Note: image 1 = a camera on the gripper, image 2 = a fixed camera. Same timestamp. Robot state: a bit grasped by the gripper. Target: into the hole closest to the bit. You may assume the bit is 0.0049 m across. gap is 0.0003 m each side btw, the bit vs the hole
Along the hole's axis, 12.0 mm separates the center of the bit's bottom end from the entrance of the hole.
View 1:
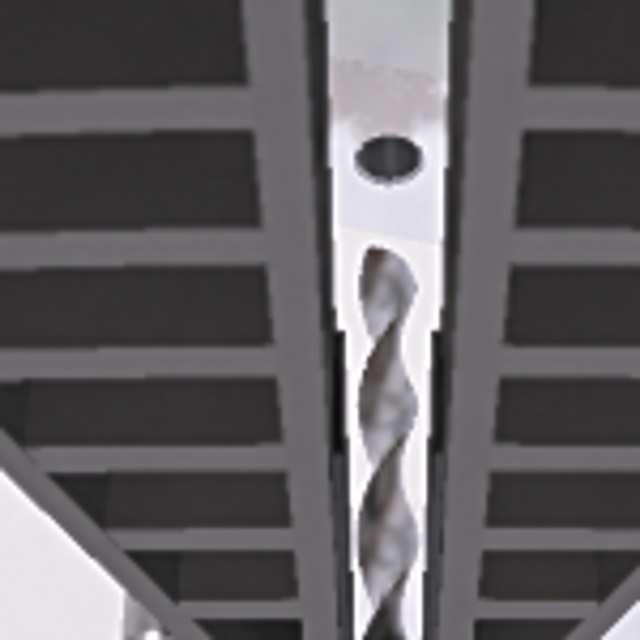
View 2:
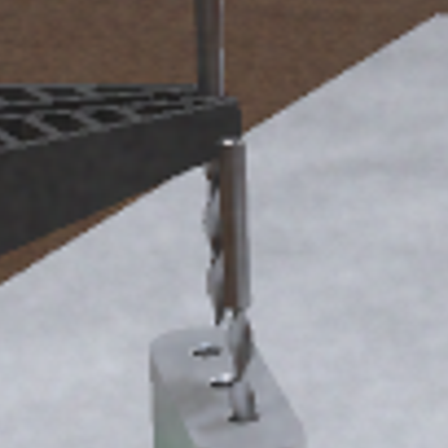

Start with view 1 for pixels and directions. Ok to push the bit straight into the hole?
Yes. It's lined up and straight, so guide it straight in.
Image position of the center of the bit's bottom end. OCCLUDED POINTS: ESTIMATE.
(388, 260)
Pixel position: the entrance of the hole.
(389, 160)
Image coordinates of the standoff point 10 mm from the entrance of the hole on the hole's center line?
(389, 245)
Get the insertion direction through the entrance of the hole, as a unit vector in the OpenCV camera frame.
[0.00, -0.87, 0.49]
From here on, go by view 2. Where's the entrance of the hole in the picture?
(224, 382)
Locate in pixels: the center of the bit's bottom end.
(220, 322)
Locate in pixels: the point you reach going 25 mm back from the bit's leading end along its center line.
(215, 193)
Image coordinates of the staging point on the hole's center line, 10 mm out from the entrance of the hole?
(222, 332)
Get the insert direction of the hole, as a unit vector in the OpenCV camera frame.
[0.04, 0.96, 0.28]
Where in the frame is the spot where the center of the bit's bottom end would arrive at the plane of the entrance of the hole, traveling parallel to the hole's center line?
(223, 383)
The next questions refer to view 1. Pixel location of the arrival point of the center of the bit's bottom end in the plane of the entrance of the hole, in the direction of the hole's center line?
(388, 158)
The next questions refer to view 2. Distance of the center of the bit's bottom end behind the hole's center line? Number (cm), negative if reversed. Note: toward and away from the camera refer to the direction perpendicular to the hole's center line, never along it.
-0.02
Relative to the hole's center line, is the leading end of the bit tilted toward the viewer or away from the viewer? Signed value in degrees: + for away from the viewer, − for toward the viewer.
0.0
